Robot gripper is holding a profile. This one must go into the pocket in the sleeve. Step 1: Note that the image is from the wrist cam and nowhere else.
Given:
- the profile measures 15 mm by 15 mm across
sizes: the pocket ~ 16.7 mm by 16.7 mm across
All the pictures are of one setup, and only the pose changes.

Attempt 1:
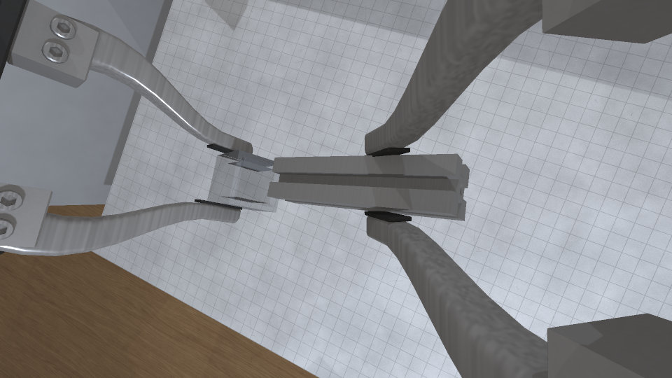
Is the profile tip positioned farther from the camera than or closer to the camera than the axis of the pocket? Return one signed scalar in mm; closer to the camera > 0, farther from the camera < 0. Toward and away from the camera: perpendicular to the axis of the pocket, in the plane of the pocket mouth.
2

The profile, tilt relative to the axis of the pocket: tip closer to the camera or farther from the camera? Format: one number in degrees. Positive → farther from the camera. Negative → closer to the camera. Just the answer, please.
-11.6

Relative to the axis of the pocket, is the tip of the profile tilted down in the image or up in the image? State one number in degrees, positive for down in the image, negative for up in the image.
-4.0

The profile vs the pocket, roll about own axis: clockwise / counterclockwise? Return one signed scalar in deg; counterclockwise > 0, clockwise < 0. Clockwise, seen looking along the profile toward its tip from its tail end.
-0.1

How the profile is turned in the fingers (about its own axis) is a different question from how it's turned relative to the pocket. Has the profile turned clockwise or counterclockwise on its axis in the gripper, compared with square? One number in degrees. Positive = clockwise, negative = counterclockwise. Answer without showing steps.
13.3

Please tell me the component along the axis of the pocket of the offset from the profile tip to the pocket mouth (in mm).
25

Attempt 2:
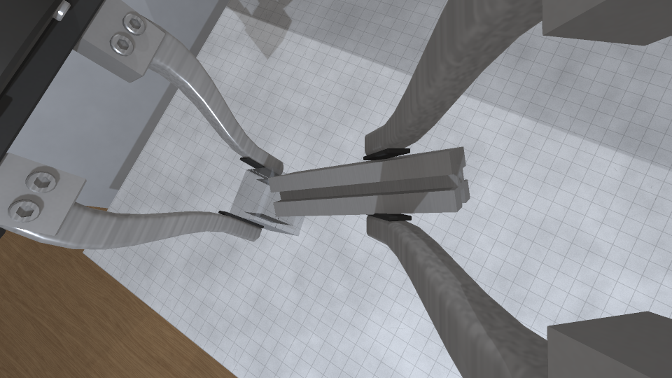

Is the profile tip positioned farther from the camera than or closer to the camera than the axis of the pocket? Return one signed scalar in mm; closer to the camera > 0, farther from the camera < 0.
9

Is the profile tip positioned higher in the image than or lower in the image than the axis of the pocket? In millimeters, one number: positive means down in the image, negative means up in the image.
-4

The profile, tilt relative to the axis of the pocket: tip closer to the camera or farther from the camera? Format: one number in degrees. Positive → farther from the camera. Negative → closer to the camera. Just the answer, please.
-10.5

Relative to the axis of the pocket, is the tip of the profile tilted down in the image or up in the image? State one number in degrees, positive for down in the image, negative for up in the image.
4.3

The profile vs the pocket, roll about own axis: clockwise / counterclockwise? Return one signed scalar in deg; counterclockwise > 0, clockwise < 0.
34.6

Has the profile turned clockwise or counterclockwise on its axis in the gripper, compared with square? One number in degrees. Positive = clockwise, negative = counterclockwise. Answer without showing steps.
-10.4

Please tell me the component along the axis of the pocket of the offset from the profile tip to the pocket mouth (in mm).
13

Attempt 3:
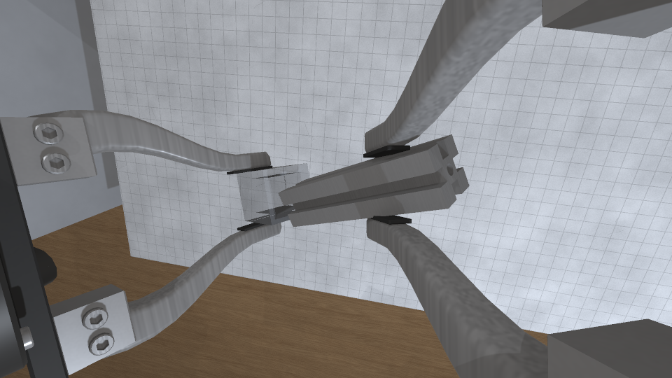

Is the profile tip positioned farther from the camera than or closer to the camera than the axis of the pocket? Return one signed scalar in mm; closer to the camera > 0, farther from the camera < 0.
4

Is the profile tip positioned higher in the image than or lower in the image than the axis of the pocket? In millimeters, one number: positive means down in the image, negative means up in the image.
4

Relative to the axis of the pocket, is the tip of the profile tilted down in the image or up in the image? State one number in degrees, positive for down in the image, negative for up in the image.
8.7

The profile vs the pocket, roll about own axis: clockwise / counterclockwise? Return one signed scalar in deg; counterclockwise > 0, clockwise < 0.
11.7

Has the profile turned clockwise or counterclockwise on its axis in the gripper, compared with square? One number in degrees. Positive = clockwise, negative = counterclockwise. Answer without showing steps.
-20.8

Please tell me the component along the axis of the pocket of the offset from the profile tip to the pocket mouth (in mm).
13

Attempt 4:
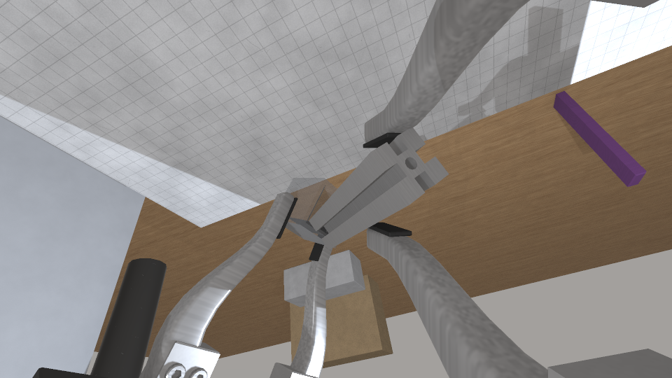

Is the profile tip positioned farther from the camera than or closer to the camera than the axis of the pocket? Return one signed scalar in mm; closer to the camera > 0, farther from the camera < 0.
4

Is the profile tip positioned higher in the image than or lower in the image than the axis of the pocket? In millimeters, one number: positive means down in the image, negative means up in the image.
5

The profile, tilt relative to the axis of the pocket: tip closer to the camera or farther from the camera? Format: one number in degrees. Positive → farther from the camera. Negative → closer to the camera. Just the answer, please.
26.2

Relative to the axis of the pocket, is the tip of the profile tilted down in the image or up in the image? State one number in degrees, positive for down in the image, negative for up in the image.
16.8

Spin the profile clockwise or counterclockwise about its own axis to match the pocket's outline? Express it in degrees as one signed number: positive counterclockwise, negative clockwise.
30.5

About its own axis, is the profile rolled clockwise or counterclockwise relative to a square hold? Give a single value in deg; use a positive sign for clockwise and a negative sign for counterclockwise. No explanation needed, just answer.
-29.3

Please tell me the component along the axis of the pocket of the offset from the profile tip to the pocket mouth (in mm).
7

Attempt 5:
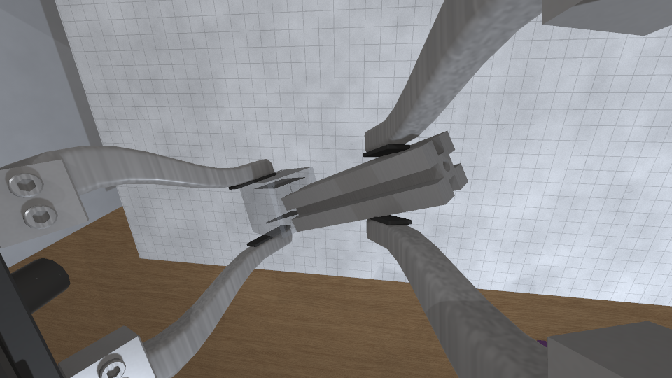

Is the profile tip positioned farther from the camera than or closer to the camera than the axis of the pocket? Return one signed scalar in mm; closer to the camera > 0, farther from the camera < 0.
0

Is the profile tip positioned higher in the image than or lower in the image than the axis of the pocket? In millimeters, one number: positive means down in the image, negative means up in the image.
3

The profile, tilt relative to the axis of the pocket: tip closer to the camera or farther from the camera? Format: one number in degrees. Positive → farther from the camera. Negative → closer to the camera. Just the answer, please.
3.0

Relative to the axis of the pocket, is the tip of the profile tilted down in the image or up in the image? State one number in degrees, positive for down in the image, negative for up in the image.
11.3

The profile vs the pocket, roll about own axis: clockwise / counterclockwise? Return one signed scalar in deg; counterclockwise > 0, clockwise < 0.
4.6

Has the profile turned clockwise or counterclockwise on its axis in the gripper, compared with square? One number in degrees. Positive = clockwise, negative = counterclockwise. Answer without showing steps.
-21.3

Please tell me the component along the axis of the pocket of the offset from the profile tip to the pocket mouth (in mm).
4

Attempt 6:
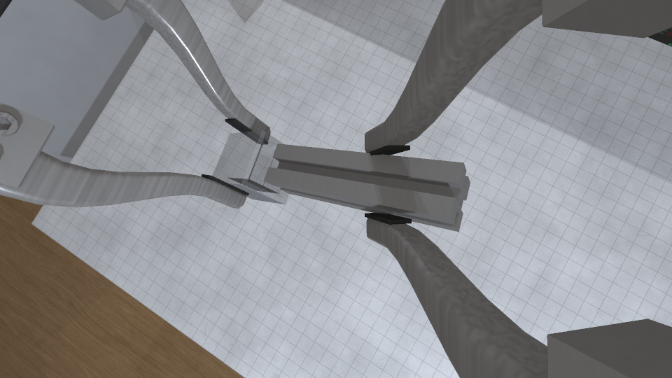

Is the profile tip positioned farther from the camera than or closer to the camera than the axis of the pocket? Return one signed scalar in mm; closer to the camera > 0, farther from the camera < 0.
5

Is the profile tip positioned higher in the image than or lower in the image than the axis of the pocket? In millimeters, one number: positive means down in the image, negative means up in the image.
0

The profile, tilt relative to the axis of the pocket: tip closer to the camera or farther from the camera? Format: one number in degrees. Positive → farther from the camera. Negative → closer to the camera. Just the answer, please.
-7.7

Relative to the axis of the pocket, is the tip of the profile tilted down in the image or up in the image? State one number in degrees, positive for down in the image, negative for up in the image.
-5.6

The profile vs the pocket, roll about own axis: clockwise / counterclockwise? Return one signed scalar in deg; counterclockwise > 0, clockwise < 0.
1.3

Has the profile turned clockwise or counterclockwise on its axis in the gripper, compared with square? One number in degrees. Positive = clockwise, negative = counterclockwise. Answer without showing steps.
20.4

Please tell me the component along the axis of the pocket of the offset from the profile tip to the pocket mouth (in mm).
12

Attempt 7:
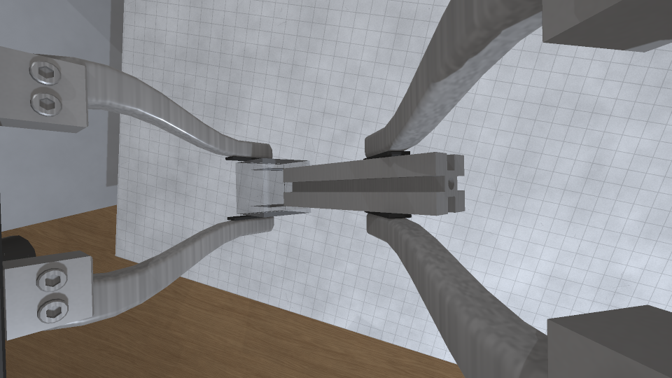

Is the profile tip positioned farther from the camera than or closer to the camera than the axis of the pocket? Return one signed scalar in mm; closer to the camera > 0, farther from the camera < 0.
0

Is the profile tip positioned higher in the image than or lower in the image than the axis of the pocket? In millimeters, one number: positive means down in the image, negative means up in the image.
0

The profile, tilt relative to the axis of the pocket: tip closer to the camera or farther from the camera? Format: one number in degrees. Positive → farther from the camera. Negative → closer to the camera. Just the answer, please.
0.0

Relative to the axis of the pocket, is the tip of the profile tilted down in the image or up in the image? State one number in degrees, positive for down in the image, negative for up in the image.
0.0

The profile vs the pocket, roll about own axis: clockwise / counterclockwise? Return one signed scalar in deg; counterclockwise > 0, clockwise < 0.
0.0

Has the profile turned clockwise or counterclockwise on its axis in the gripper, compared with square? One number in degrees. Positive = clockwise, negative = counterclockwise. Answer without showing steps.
0.0

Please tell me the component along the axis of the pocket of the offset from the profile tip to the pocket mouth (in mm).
8
